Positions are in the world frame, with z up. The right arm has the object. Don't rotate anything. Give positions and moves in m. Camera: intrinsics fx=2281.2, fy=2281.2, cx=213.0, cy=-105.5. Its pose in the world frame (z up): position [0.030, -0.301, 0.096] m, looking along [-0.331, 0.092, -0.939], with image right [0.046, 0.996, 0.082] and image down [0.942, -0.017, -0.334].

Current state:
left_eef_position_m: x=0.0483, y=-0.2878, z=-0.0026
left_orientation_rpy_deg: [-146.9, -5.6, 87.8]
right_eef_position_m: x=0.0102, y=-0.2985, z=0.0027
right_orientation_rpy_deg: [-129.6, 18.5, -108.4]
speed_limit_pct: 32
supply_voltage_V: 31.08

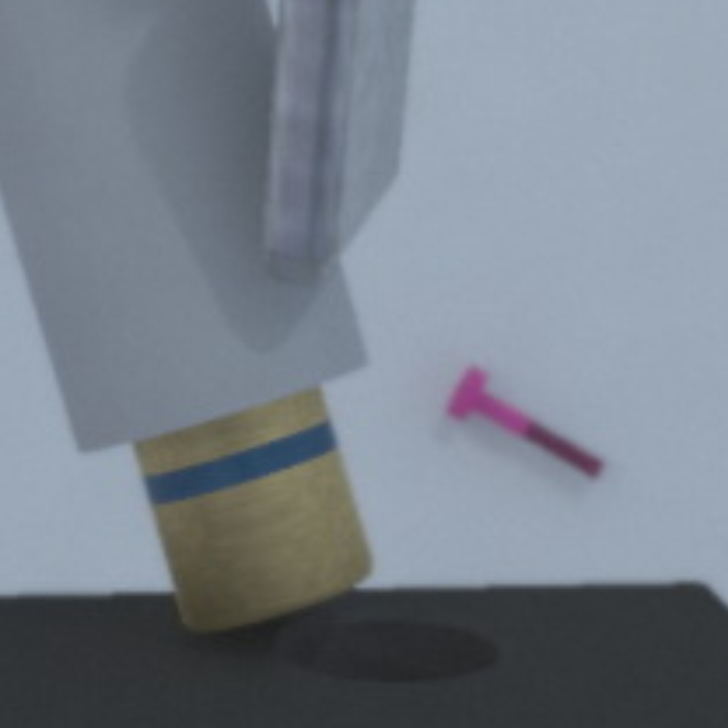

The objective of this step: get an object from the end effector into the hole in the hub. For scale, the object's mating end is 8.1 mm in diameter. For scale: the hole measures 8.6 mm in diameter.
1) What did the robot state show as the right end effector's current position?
x=0.0102, y=-0.2985, z=0.0027
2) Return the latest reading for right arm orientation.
[-129.6, 18.5, -108.4]
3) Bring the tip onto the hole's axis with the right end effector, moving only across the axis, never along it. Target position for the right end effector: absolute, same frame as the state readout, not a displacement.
x=0.0108, y=-0.2942, z=0.0043
